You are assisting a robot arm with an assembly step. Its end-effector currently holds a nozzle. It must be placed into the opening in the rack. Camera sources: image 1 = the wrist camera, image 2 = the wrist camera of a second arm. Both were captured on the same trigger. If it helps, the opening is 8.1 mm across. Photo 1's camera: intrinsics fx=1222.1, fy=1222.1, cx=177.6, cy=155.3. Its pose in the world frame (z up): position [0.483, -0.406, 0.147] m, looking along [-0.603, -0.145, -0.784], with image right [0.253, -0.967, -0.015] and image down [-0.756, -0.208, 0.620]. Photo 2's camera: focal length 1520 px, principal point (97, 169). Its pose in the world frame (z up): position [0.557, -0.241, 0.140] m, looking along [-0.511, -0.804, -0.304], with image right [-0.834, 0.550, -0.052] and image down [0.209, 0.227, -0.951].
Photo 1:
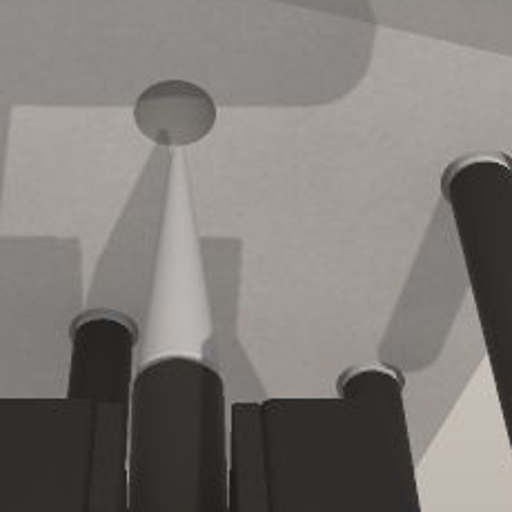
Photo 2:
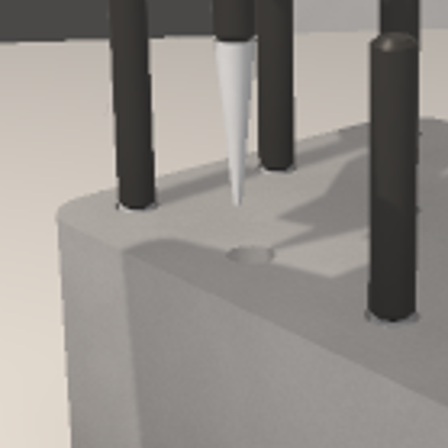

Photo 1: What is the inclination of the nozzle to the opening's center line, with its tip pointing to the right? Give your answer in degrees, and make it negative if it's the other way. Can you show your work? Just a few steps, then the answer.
Tip at (178, 152)
30 mm back along its center line: (178, 418)
If it were straight, that would be at (171, 410)
The difference has a component of 6.6 px to the right
At about 13.86 px/mm, that's 6.6 / 13.86 = 0.5 mm
Its rear end leans asin(0.5 / 30) = 1° that way, so its tip points to the left
Answer: -1

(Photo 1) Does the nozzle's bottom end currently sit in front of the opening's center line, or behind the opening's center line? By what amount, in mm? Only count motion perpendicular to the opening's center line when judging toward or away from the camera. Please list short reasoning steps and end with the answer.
Photo 1: tip at (178, 152), opening at (174, 113)
Photo 2: tip at (237, 203), opening at (251, 254)
Let g be the gap along the axis, d the offset away from photo 1's camera, and s the offset to the right in photo 1
s ≈ 0.4 mm
In photo 1 it looks 3.5 mm out along the axis: 0.59 g + 0.81 d = 3.5
In photo 2 it looks 8.2 mm out along the axis: 0.93 g + 0.28 d + 0.22 s = 8.2
Solving: g = 9.5 mm, d = -2.6 mm
Answer: 2.6 mm in front

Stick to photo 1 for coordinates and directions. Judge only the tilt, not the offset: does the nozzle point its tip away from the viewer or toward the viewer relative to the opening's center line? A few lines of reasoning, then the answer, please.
If it were straight, the nozzle would be seen about 38° from end-on
It's seen about 40° from end-on
Its rear end leans 40 - 38 = 2° away from the viewer, so its tip points toward the viewer
Answer: Toward
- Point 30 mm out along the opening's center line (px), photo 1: (168, 338)
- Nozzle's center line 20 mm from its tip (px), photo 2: (235, 80)
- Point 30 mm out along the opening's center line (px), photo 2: (247, 74)
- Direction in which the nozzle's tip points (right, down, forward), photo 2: [0.04, 0.96, 0.27]
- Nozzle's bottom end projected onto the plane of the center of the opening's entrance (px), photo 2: (239, 258)
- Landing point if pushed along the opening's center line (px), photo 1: (179, 92)
